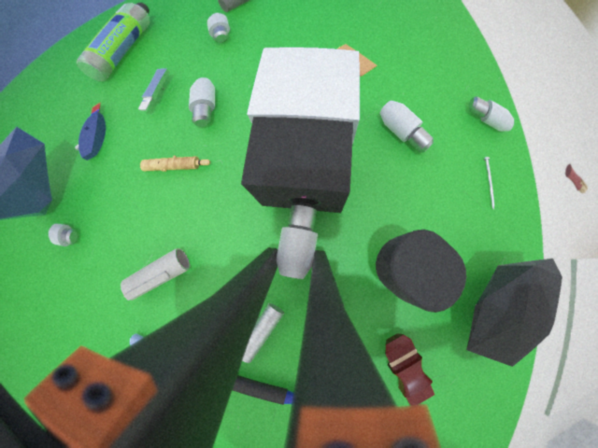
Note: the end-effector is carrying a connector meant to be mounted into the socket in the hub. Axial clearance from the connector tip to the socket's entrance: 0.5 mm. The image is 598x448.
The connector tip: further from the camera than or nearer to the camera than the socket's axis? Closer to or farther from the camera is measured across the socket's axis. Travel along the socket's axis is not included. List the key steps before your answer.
Tip at (304, 205), socket at (304, 201)
Gap along the axis ≈ 0.5 mm
Pushed straight in, it lands at (304, 204)
Its miss has a component of 2.8 px further from the camera
Scale that way ≈ 0.44 px/mm
Offset = 2.8 / 0.44 = 6.4 mm
=> further

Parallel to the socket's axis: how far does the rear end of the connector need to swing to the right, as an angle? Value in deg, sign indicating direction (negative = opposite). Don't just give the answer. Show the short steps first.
Tip at (304, 205)
30 mm back along its center line: (294, 261)
If it were straight, that would be at (298, 262)
The difference has a component of 4.2 px to the left
At about 1.96 px/mm, that's 4.2 / 1.96 = 2.1 mm
Its rear end leans asin(2.1 / 30) = 4° that way, so its tip points to the right
=> +4
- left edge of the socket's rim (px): (290, 200)
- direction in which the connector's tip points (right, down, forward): [0.18, -0.98, 0.12]
